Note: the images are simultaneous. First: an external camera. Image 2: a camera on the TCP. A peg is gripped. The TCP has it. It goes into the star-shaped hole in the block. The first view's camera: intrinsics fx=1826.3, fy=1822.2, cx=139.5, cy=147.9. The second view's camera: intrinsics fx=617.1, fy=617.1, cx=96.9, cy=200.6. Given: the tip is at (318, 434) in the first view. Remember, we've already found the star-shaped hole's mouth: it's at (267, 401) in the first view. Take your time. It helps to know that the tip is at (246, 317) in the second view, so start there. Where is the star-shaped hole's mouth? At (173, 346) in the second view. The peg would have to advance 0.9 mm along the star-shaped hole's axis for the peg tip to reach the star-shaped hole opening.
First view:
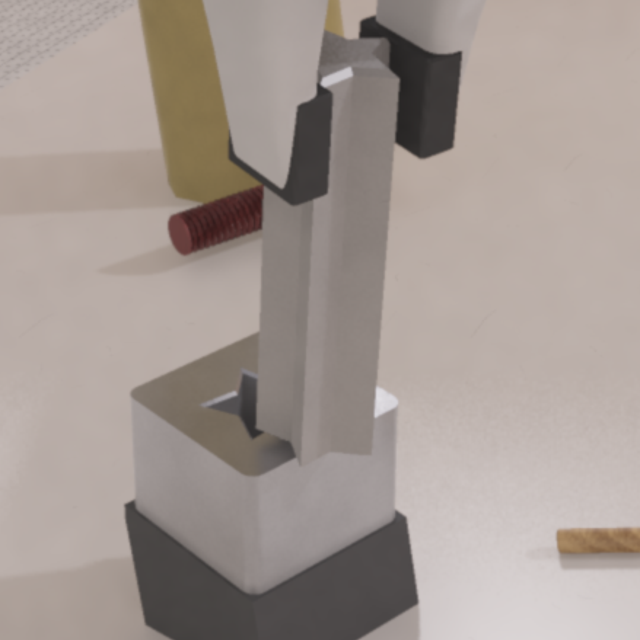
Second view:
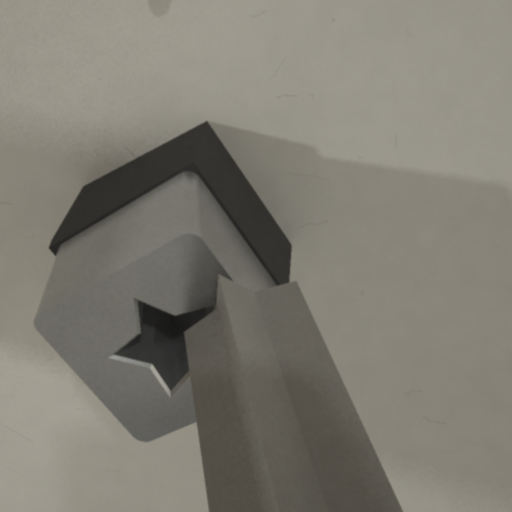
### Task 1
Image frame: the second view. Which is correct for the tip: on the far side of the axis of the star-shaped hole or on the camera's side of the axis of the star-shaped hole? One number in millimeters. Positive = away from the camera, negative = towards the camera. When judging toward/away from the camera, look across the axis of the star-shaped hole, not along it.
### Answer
-7.6

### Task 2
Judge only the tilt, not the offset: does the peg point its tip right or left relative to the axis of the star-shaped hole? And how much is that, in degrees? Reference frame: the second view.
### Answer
5 degrees left

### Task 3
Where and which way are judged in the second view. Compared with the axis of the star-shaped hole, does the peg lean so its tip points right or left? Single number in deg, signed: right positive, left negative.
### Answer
-5

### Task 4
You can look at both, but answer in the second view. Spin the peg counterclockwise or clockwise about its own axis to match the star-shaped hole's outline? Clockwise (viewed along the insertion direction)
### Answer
Counterclockwise

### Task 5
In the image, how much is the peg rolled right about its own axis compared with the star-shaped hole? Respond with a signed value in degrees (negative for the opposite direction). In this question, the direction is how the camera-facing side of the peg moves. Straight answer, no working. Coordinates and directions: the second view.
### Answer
5

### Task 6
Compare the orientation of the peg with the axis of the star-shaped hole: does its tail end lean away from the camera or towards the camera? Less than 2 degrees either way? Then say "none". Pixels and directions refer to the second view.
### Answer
none

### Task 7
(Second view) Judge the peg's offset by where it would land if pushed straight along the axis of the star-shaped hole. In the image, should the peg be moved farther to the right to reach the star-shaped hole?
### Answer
No

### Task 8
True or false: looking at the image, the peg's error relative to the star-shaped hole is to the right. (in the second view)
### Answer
True
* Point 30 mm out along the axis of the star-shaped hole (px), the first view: (265, 280)
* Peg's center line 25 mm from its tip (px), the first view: (323, 336)
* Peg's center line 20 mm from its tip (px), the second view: (266, 386)
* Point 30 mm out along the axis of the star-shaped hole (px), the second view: (171, 461)
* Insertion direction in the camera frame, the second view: [0.12, -0.45, 0.89]
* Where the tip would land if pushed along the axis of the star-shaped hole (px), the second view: (246, 315)
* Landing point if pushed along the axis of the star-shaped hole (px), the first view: (318, 438)
